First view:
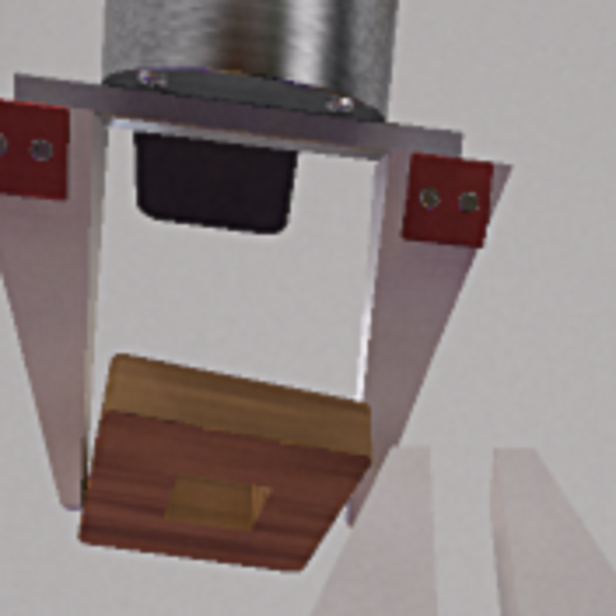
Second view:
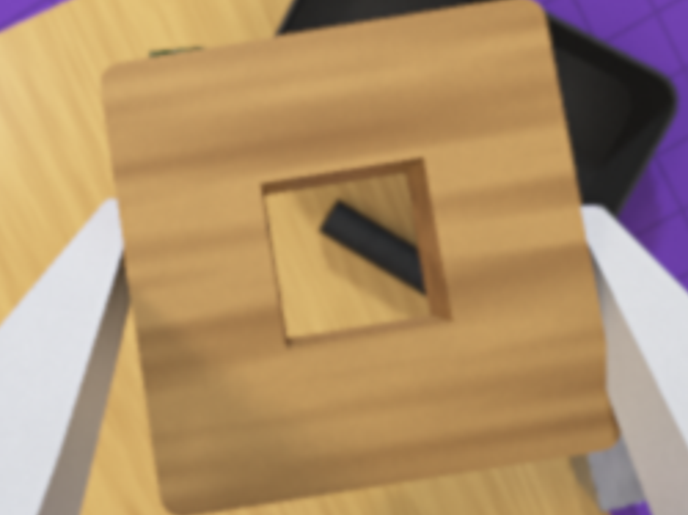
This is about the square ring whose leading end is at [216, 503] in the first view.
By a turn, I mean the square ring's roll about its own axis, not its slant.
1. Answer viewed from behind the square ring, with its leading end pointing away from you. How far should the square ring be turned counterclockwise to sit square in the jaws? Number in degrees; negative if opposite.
-10
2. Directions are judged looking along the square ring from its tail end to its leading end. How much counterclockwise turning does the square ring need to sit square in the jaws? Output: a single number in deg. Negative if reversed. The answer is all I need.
-10
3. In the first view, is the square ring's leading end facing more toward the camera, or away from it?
toward
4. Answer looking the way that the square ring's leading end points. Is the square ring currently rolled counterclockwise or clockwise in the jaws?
counterclockwise
